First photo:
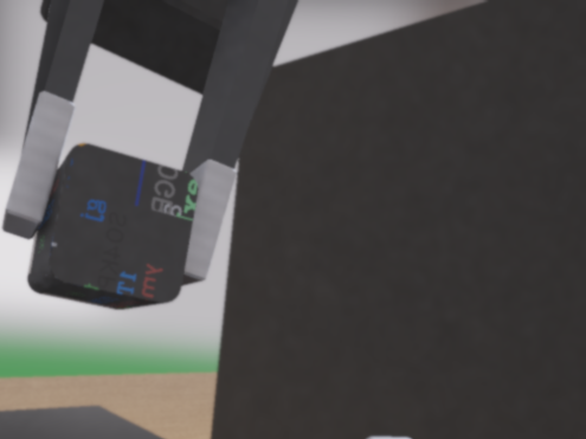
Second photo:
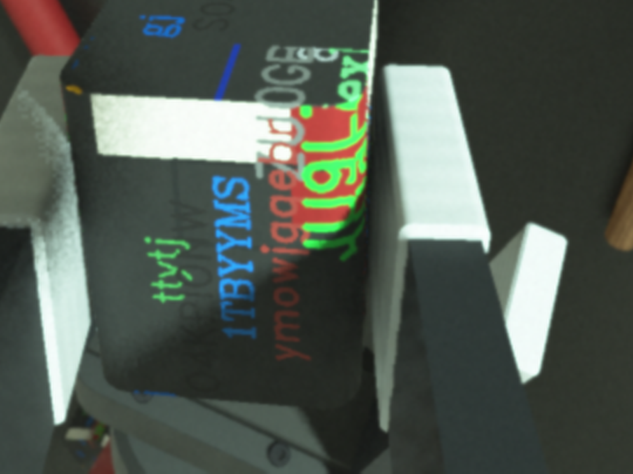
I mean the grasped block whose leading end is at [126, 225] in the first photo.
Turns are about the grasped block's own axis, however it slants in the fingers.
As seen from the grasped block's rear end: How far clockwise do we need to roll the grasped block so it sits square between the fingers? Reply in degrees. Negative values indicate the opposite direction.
-6.4

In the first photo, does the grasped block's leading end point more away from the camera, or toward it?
toward
